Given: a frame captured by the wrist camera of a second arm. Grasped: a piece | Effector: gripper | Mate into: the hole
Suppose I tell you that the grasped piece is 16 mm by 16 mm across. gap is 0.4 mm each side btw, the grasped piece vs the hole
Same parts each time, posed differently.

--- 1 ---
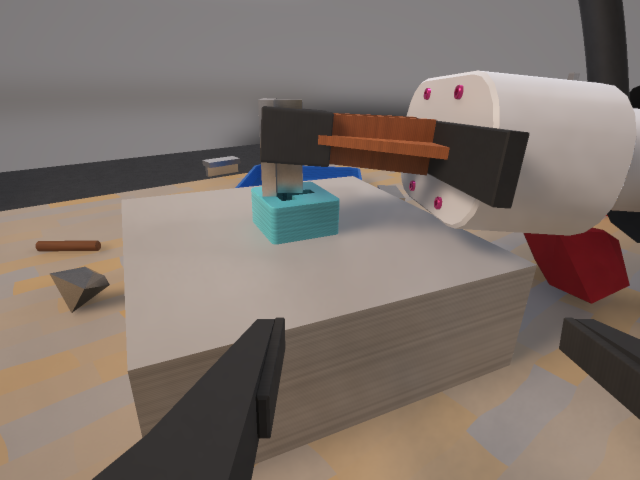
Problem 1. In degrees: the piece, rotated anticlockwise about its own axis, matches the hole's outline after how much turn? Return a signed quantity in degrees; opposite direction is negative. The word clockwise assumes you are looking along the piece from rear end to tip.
24
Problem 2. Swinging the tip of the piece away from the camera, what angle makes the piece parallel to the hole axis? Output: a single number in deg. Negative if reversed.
2
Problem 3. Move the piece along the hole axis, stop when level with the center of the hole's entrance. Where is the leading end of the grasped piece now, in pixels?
[283, 192]

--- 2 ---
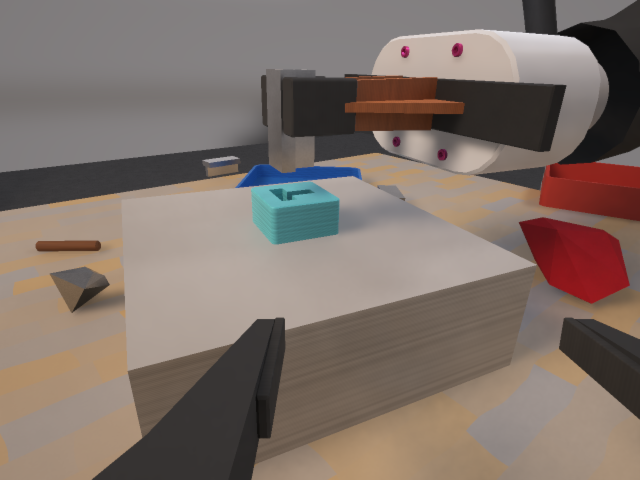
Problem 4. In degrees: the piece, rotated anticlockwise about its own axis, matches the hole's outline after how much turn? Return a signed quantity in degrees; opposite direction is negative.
0
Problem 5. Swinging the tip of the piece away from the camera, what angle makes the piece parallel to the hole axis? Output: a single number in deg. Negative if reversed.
0
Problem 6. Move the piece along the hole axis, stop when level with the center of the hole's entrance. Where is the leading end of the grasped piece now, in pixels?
[294, 193]

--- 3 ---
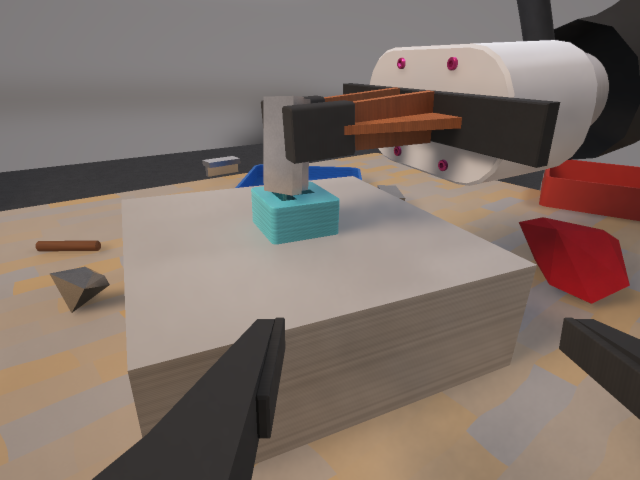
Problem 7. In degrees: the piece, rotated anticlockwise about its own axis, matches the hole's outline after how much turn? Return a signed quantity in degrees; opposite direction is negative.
-26
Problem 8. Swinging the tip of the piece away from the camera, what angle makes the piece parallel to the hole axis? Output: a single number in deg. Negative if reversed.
8
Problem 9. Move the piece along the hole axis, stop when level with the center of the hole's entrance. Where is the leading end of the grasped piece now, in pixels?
[291, 193]

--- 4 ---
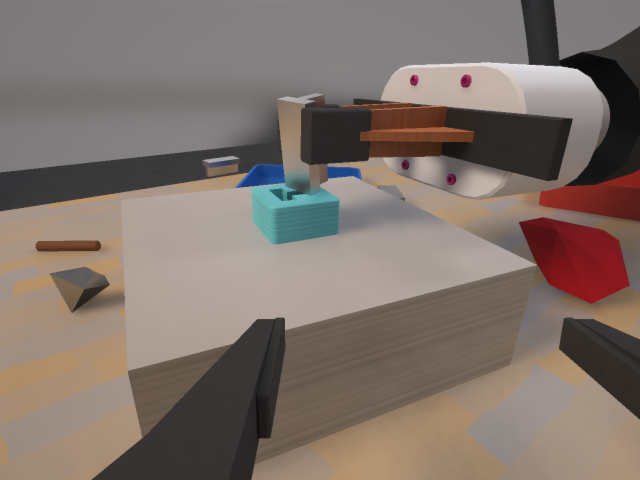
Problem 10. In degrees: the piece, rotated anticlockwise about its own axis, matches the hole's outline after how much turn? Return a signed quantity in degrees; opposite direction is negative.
-20
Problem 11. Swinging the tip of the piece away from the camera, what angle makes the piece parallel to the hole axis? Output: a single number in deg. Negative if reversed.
-7
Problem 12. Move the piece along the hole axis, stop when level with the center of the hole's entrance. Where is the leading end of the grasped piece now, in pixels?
[311, 188]

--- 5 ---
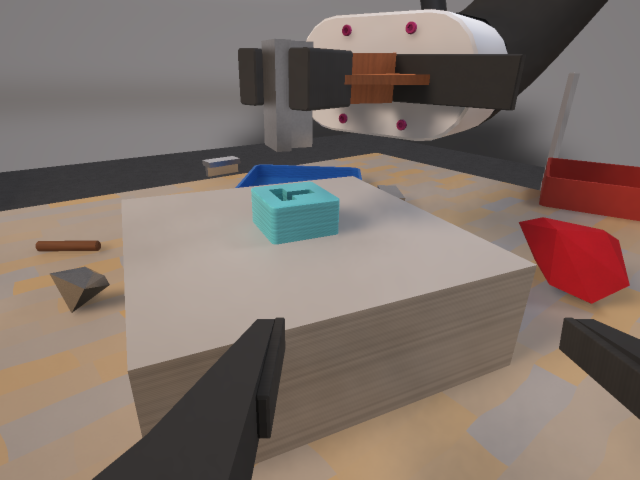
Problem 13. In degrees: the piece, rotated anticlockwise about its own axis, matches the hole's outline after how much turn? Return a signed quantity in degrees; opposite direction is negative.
2
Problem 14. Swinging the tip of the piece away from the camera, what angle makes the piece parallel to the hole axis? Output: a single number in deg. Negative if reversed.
0
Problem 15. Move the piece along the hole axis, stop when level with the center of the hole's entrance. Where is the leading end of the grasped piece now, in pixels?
[291, 197]

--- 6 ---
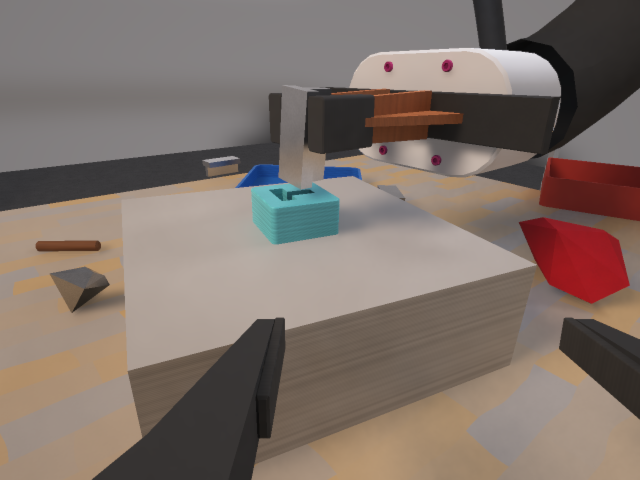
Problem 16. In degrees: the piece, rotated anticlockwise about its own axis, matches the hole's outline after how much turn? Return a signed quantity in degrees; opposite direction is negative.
-13
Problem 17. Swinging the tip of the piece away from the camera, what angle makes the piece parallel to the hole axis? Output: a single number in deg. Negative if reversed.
-4
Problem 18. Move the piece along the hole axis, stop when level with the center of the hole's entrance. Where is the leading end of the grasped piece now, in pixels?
[304, 191]

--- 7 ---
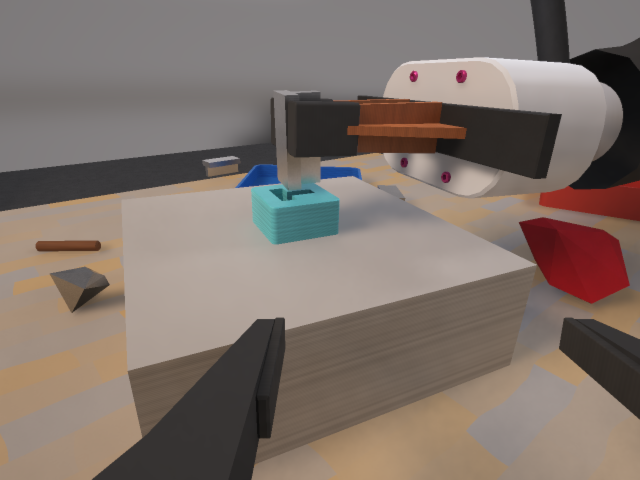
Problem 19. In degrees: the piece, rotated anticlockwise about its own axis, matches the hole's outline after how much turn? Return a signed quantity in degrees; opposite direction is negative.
4
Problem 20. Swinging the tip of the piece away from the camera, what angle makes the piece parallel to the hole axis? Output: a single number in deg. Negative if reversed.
-3
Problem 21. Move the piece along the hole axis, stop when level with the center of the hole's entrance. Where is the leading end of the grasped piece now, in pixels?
[300, 189]

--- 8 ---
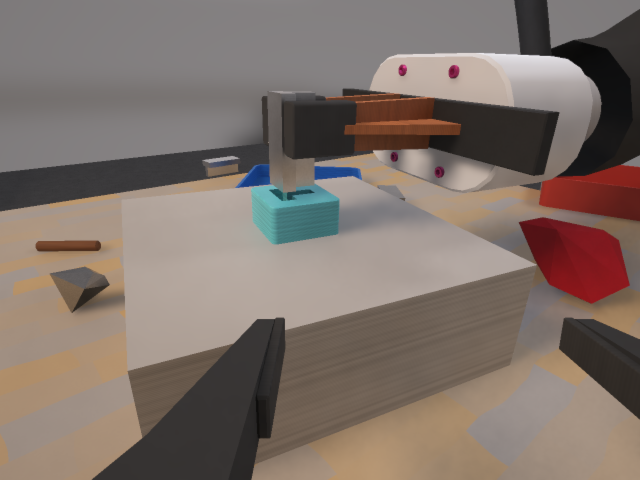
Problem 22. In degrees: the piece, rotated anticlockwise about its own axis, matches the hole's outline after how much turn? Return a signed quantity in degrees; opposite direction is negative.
0
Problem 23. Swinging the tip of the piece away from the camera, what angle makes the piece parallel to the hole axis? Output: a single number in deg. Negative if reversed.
0
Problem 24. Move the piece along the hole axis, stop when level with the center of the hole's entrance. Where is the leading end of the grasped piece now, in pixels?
[294, 193]
